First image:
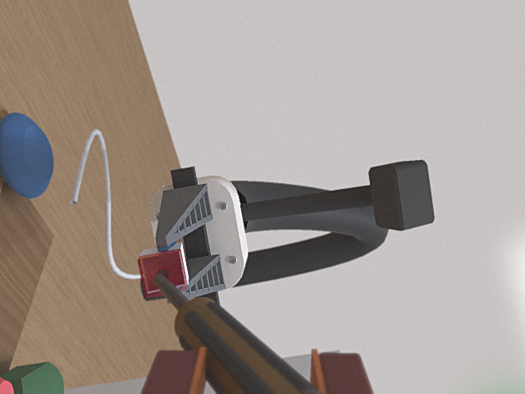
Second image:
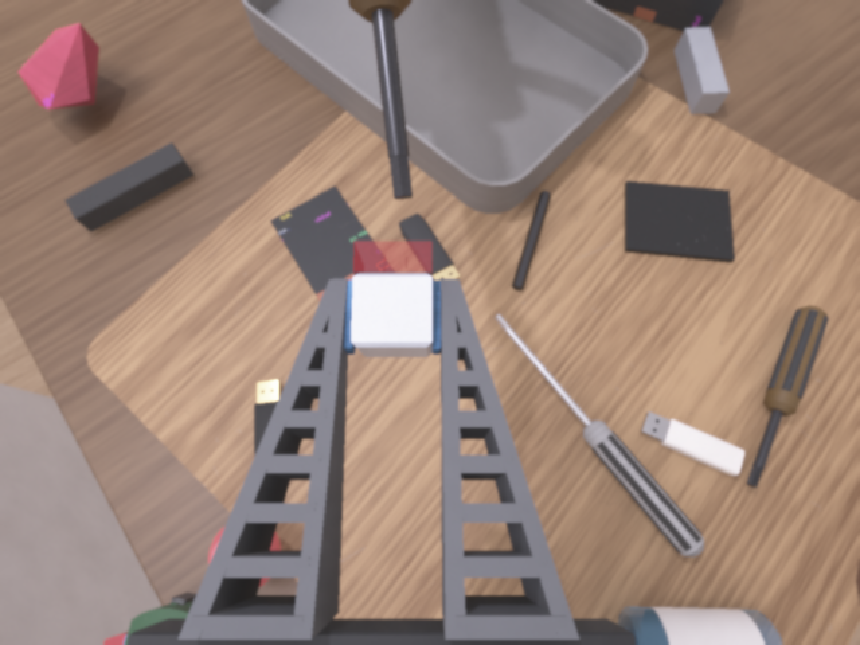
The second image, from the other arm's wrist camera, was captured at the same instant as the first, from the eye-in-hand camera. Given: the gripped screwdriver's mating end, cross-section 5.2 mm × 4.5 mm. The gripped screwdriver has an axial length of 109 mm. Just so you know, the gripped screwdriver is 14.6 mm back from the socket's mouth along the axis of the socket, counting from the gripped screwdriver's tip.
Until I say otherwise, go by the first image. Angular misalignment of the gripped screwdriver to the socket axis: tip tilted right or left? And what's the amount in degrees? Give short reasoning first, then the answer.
Tip at (159, 279)
50 mm back along its center line: (203, 326)
If it were straight, that would be at (144, 323)
The difference has a component of 57.8 px right
At about 3.5 px/mm, that's 57.8 / 3.5 = 16.5 mm
Its rear end leans asin(16.5 / 50) = 19° that way, so its tip points left
Final answer: 19° left
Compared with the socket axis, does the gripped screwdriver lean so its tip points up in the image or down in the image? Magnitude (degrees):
3° up
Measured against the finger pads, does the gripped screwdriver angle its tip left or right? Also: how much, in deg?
28° left
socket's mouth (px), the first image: (162, 275)
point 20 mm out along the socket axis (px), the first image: (158, 287)
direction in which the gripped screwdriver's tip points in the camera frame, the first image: [-0.46, -0.11, 0.88]
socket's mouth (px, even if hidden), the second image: (395, 254)
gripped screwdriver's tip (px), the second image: (403, 198)
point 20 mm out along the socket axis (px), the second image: (396, 178)
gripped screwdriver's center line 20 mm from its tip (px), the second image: (393, 114)
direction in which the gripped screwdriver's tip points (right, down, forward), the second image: [0.11, 0.99, 0.12]
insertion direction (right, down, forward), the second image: [0.00, 0.98, -0.20]
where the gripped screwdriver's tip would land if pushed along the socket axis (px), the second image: (402, 254)
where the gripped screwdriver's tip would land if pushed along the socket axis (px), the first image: (162, 271)
